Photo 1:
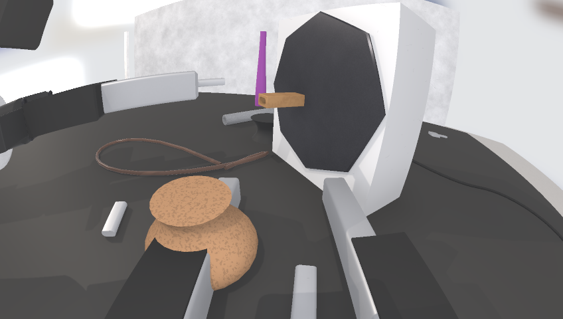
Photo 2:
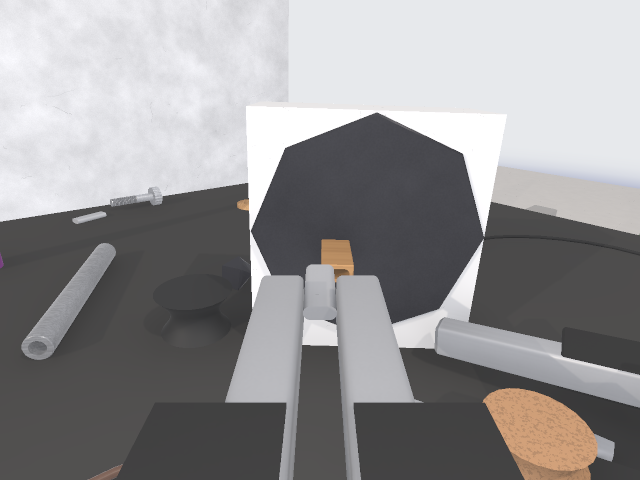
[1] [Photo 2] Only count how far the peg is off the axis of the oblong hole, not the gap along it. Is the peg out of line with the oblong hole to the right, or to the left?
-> left
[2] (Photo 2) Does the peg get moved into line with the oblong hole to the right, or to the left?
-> right
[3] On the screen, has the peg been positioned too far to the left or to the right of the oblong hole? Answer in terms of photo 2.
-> It has been positioned too far to the left.
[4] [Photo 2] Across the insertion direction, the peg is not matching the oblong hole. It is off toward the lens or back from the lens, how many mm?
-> Toward the lens, 13 mm.
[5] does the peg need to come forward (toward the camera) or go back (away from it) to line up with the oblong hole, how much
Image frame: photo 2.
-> back, 13 mm
